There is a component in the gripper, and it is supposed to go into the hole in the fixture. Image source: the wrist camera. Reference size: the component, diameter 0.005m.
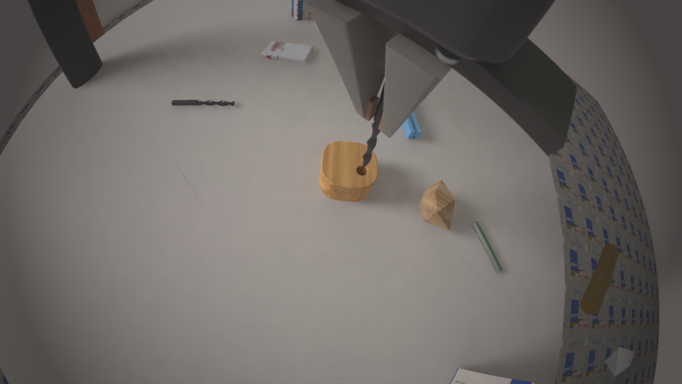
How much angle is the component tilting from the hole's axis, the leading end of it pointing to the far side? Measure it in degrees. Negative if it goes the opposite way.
1
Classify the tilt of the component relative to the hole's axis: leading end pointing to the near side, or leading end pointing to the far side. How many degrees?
far side, 1°
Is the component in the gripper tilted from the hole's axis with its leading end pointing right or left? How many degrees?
right, 1°
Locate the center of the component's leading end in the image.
(364, 163)
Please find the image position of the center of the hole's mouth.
(362, 170)
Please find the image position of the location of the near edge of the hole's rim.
(360, 174)
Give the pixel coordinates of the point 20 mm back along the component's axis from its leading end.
(372, 141)
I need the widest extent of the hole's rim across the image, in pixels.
11 px
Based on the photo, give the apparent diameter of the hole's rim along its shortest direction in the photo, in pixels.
9 px
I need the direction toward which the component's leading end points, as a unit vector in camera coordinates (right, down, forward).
[-0.10, 0.46, 0.88]
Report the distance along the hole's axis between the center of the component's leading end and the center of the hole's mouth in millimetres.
7.5 mm
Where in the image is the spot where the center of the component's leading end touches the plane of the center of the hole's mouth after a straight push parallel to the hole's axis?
(362, 170)
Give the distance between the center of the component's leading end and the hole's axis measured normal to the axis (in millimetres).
0.2 mm
